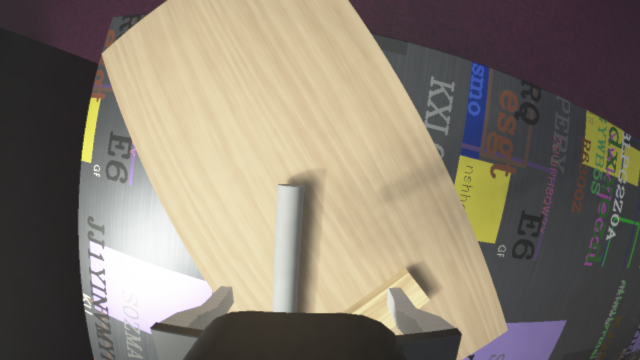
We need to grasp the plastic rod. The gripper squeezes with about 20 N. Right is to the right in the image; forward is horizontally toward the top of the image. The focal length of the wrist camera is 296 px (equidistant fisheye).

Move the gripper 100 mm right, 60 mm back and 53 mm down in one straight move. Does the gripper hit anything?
No.

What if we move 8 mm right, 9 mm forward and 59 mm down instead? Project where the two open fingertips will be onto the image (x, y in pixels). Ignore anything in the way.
[267, 249] and [383, 249]
